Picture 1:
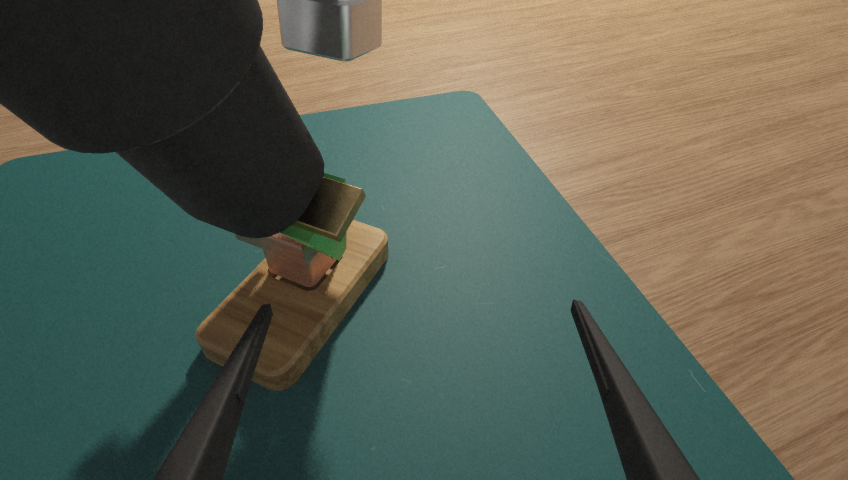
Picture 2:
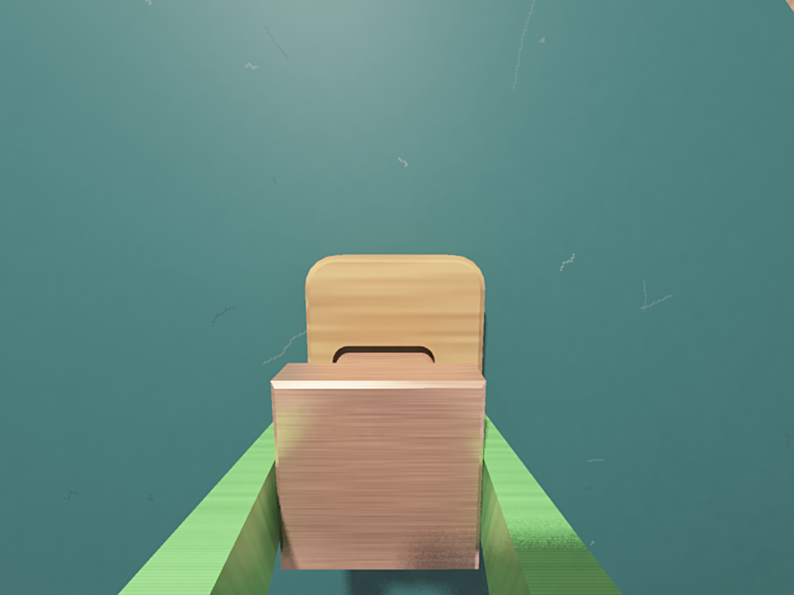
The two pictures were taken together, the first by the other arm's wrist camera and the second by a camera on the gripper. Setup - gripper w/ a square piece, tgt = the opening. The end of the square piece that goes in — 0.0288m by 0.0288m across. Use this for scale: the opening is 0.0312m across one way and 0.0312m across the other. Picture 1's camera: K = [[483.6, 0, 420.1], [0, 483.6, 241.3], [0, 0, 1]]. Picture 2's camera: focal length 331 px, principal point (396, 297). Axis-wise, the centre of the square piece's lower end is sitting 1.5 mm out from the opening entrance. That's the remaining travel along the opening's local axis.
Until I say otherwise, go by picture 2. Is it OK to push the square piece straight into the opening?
Yes. It's lined up and straight, so guide it straight in.
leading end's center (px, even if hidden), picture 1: (305, 262)
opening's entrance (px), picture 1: (305, 263)
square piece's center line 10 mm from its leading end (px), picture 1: (302, 248)
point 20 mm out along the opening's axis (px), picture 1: (298, 236)
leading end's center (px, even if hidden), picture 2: (385, 397)
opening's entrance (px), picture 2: (383, 394)
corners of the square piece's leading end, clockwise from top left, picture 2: (339, 354), (431, 354), (429, 439), (341, 439)
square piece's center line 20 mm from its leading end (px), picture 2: (382, 433)
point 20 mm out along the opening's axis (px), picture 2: (380, 429)
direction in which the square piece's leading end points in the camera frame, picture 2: [0.00, -0.14, 0.99]
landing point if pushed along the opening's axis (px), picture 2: (385, 395)
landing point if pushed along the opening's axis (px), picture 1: (306, 263)
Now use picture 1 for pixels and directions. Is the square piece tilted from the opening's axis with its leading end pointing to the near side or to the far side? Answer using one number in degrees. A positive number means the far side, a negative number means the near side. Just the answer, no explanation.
0
